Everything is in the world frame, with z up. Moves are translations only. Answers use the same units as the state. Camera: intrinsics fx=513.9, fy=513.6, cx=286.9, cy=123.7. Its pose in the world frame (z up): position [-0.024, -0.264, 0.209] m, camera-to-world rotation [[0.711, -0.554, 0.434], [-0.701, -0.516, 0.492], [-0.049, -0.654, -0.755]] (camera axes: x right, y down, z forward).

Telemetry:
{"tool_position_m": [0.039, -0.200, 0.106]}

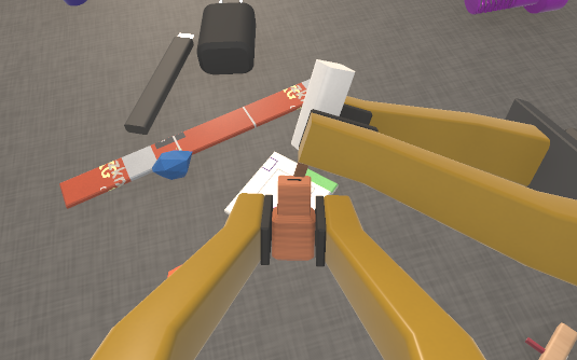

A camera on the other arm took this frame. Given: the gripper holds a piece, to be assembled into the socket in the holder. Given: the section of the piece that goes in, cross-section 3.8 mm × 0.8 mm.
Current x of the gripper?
0.039 m
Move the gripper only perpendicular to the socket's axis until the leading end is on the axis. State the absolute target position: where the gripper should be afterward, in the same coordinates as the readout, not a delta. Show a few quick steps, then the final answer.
Now at [0.039, -0.200, 0.106]
Move by [-0.001, 0.000, 0.001]
x: 0.039 - 0.001 = 0.038
y: -0.200 + 0.000 = -0.200
z: 0.106 + 0.001 = 0.107
=> [0.038, -0.200, 0.107]
